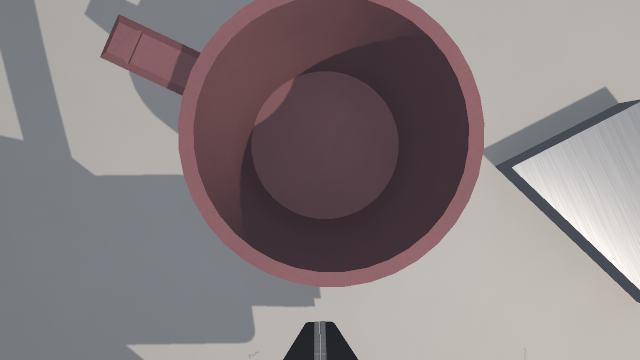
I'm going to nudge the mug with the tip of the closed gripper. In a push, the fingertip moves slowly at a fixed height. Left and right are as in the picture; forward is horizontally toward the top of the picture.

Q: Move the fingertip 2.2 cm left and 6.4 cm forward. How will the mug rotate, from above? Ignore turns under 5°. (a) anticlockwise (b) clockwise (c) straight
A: b

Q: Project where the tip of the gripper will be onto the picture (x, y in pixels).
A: [263, 169]

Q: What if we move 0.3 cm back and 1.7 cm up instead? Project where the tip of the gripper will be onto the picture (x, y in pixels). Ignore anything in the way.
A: [320, 353]

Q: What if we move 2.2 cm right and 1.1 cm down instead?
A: [369, 316]
